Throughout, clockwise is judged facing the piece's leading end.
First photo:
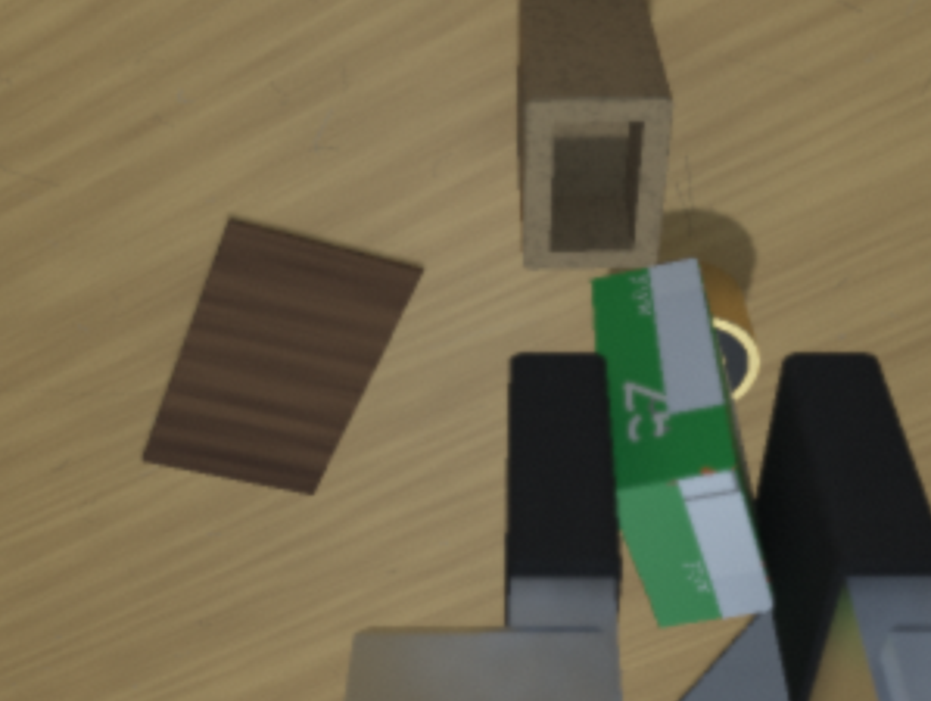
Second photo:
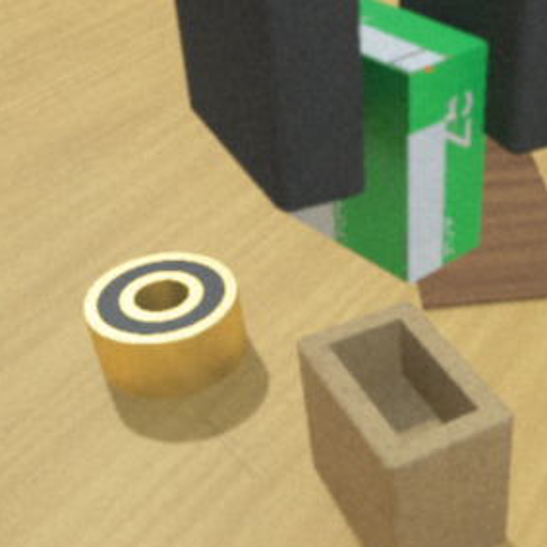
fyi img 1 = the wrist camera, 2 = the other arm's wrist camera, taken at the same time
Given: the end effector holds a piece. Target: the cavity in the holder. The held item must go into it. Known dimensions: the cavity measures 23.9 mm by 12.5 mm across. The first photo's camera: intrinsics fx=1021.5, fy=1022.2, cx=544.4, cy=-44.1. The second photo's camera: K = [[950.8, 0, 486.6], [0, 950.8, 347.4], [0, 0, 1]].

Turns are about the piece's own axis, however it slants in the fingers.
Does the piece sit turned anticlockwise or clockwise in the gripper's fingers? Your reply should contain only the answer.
clockwise
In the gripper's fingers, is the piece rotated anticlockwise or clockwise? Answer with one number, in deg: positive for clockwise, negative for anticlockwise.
16.2
